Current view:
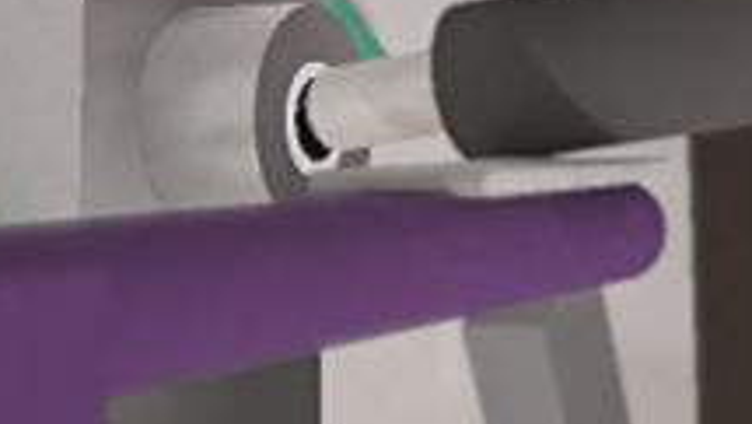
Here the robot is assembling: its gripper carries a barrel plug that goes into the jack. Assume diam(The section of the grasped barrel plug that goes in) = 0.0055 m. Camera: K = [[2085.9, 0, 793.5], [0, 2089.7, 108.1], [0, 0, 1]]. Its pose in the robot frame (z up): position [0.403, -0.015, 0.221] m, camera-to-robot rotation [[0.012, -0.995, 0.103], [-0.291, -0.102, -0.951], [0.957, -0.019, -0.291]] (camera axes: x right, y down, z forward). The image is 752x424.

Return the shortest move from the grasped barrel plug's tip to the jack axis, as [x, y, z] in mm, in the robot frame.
[0.7, -11.2, 0.0]
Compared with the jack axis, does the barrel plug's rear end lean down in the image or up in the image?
up
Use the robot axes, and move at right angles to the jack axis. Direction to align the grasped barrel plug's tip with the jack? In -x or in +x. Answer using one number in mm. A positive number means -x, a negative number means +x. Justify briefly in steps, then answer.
Move down in the image ≈ 0.5 mm, along [-0.99, -0.11, 0.00]
Move away from the camera ≈ 11.2 mm, along [0.11, -0.99, 0.00]
x: 0.5 × -0.99 + 11.2 × 0.11 = 0.7 mm
=> -0.7
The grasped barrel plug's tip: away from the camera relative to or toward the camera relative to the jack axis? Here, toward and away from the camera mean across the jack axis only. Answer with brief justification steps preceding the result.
Leading end at (323, 111), jack at (316, 119)
Gap along the axis ≈ 6.9 mm
Pushed straight in, it lands at (230, 113)
Its miss has a component of 85.9 px toward the camera
Scale that way ≈ 7.66 px/mm
Offset = 85.9 / 7.66 = 11.2 mm
=> toward
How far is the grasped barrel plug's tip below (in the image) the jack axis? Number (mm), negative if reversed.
-0.5
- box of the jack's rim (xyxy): [293, 76, 338, 163]
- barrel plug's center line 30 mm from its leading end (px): (748, 36)
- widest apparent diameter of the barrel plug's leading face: 59 px
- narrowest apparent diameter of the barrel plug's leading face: 31 px
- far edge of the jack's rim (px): (338, 119)
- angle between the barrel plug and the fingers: 87°
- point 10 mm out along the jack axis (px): (443, 117)
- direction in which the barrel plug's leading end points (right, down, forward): [-0.94, 0.15, 0.32]
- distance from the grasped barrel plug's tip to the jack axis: 11.2 mm
